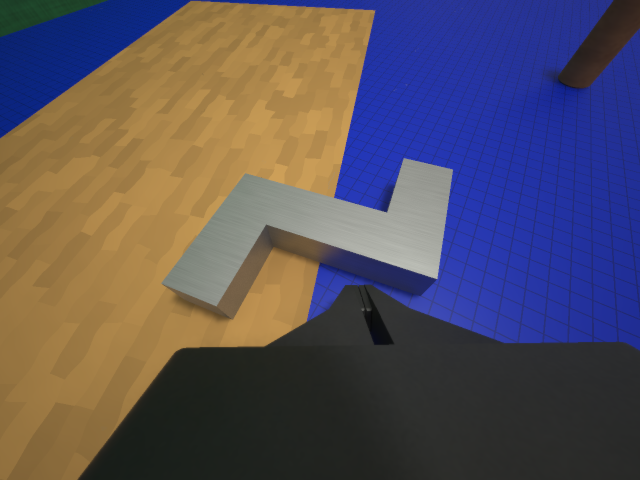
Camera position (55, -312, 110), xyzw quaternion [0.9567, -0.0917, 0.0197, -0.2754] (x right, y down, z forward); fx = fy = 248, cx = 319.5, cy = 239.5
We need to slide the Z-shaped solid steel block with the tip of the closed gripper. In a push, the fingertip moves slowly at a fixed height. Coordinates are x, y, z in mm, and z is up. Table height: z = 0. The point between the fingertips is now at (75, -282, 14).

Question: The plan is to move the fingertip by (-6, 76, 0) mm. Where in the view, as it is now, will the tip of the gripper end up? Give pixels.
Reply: (311, 166)

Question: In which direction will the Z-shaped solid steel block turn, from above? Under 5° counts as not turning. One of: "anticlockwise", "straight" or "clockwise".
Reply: anticlockwise

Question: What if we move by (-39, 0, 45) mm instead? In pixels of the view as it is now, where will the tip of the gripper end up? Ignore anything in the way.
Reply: (215, 259)
